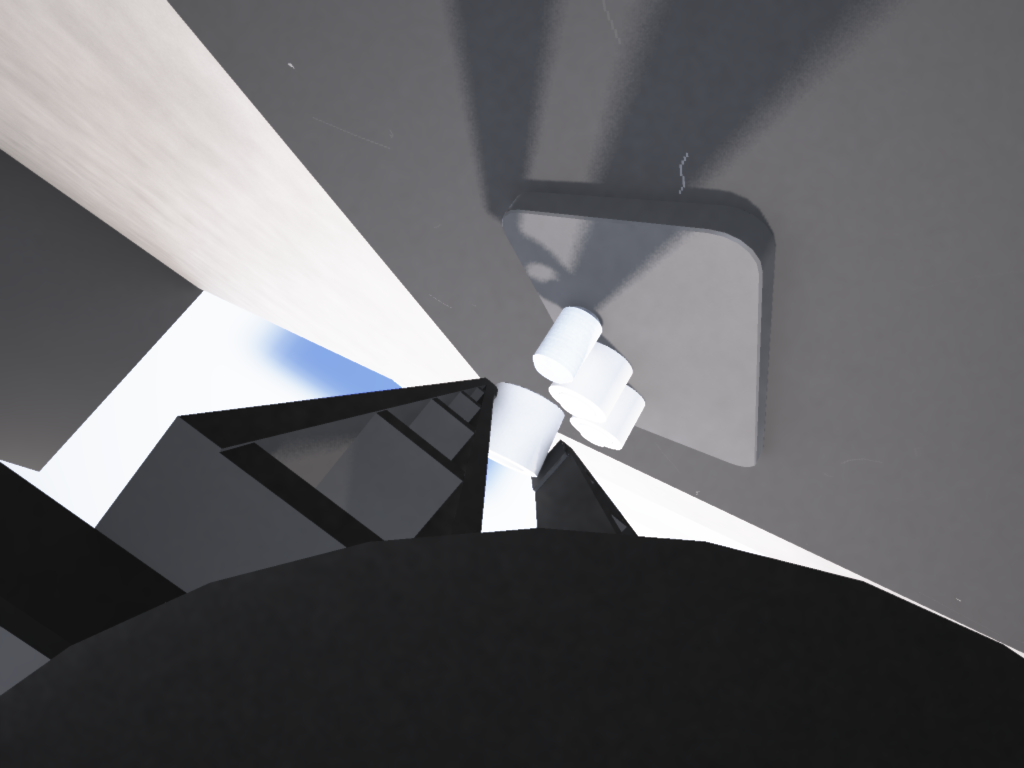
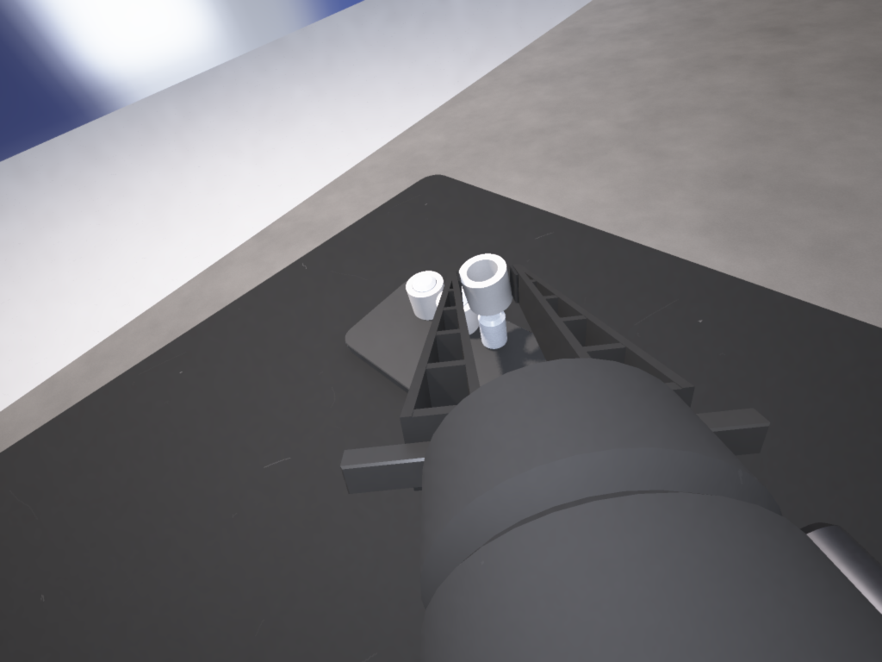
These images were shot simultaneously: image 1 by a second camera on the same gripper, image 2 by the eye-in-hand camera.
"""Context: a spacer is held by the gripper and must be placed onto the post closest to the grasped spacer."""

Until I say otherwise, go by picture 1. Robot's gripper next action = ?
Swing the spacer's back end 6 deg left, pivoting on its leading end. Shift the spacer 1 mm right and 1 mm toward the camera. Then slide it straight on.
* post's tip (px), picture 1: (549, 373)
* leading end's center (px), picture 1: (530, 400)
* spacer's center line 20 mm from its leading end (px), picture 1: (502, 459)
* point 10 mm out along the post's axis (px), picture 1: (532, 400)
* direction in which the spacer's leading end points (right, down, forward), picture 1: [0.43, -0.87, 0.25]
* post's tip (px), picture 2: (491, 314)
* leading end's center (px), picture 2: (490, 299)
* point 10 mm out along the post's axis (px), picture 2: (489, 300)
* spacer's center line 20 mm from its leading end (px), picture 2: (482, 270)
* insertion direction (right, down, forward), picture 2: [0.18, 0.64, 0.74]
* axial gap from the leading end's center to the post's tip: 10 mm
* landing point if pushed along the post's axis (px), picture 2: (492, 312)
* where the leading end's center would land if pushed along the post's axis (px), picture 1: (547, 373)
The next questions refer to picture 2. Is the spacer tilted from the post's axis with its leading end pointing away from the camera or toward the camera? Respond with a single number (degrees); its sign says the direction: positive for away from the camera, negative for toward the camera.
+1
